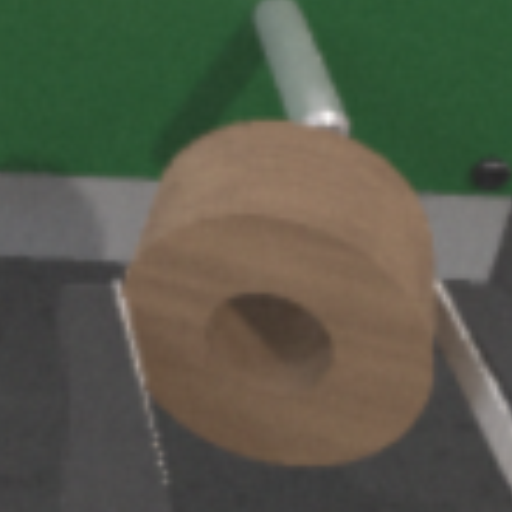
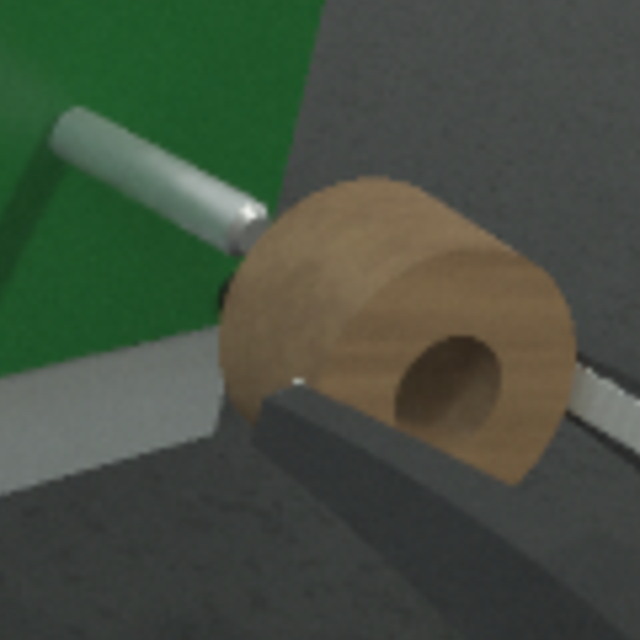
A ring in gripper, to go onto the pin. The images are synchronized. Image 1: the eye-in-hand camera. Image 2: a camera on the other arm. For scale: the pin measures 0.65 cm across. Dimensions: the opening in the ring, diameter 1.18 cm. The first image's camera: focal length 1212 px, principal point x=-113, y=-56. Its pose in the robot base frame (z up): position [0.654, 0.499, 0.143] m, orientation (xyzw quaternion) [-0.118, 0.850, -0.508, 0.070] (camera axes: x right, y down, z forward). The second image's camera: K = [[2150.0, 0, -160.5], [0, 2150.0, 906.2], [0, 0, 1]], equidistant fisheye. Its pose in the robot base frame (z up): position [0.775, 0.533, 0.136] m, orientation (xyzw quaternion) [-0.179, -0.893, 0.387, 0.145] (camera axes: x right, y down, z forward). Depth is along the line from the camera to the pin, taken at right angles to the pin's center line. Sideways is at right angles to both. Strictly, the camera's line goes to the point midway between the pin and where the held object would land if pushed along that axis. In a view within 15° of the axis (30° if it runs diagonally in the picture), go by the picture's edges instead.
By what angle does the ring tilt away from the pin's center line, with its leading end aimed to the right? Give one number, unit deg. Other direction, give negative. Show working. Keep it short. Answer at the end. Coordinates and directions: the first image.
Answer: Leading end at x=287, y=237
10 mm back along its center line: x=277, y=293
If it were straight, that would be at x=308, y=304
The difference has a component of 25.9 px to the left
At about 10.14 px/mm, that's 25.9 / 10.14 = 2.6 mm
Its tail end leans asin(2.6 / 10) = 15° that way, so its leading end points to the right
So: 15
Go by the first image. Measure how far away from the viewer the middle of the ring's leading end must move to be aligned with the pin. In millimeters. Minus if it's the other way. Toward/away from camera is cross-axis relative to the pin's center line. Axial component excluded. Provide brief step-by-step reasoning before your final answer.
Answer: The first image: leading end at x=287, y=237, pin at x=324, y=137
The second image: leading end at x=347, y=316, pin at x=253, y=234
Let g be the gap along the axis, d the offset away from the first image's camera, and s the offset to the right in the first image
s ≈ -7.7 mm
In the first image it looks 8.8 mm out along the axis: 0.64 g + 0.77 d + 0.03 s = 8.8
In the second image it looks 2.4 mm across the axis (down is positive): 0.64 d - 0.77 s = 2.4
Solving: g = 20.7 mm, d = -5.5 mm
So: 5.5
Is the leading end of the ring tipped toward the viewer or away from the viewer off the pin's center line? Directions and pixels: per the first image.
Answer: Away
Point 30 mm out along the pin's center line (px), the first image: x=396, y=317
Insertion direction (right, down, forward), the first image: [0.08, -0.47, 0.88]
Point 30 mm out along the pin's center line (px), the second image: x=469, y=361
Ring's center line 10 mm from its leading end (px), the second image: x=402, y=358
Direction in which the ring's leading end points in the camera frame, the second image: [-0.33, -0.60, 0.73]
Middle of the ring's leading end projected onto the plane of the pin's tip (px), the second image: x=197, y=228
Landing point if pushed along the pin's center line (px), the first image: x=251, y=121
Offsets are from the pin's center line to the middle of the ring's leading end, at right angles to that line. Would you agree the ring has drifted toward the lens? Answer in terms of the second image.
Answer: Yes
